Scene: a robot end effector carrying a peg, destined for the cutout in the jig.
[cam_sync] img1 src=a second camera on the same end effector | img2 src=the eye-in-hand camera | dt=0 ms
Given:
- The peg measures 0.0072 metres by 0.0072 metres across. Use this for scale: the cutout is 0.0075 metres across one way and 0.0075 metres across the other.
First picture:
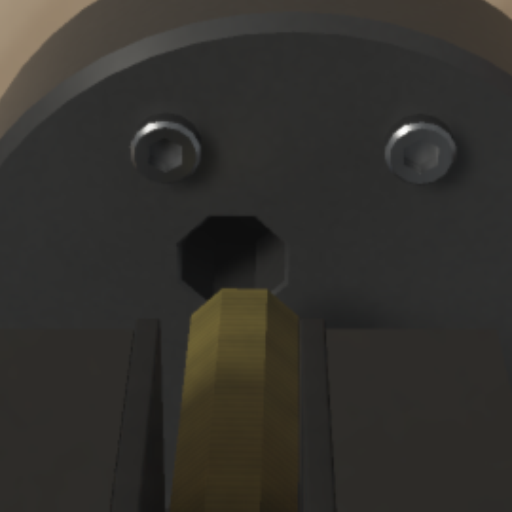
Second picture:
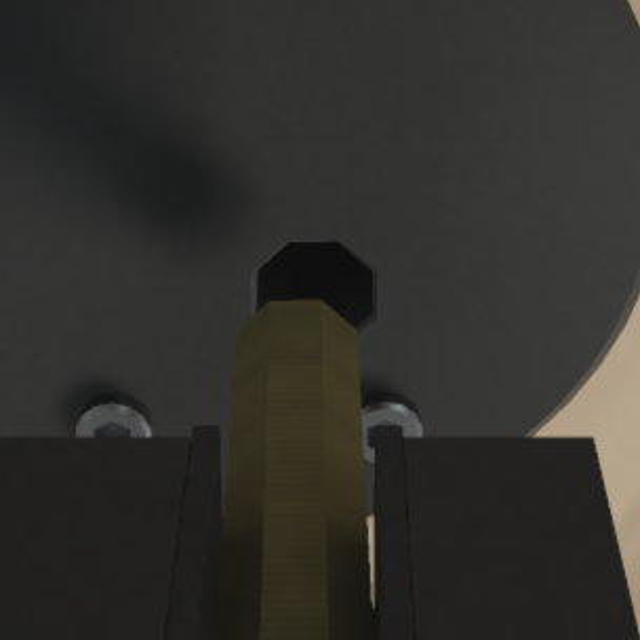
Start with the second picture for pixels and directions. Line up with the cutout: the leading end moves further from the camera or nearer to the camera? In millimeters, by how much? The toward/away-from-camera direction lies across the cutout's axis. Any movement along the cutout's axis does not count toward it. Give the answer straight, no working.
0.7 mm further
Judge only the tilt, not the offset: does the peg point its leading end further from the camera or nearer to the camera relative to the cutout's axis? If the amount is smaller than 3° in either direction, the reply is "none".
none
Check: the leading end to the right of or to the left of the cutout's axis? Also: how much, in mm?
1.0 mm left
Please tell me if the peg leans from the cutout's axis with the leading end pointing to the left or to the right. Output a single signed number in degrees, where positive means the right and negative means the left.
-1
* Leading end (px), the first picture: (245, 334)
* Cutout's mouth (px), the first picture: (232, 263)
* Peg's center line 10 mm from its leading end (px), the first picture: (239, 437)
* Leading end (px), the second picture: (296, 352)
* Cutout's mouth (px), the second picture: (314, 295)
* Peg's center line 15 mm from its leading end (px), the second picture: (295, 528)
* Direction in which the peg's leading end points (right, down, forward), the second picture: [-0.02, -0.33, 0.94]
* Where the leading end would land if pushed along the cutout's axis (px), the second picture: (297, 286)
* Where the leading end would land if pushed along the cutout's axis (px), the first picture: (247, 271)
